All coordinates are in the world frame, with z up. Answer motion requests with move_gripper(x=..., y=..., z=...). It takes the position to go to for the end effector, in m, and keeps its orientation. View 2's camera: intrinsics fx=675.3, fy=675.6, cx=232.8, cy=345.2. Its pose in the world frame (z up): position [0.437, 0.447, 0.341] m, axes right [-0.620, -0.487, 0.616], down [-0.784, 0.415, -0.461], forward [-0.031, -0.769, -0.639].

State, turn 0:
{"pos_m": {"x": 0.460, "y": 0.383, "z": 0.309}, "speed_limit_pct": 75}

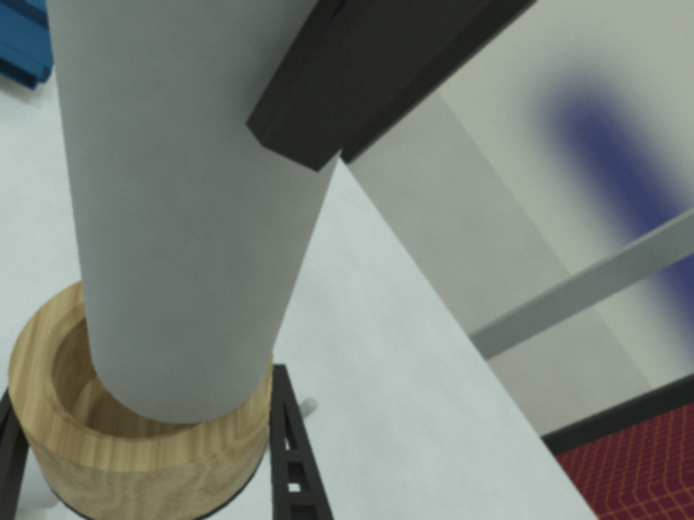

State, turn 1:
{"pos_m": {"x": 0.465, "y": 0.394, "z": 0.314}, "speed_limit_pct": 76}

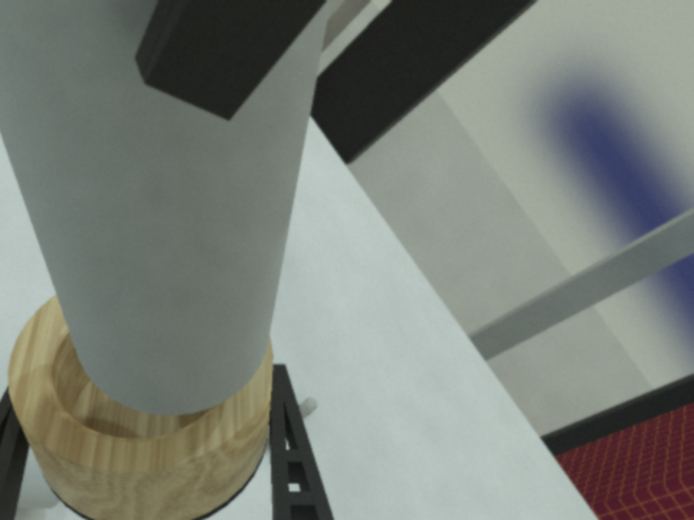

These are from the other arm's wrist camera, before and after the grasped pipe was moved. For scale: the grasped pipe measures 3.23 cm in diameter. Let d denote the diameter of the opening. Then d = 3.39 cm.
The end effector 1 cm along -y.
move_gripper(x=0.465, y=0.384, z=0.314)
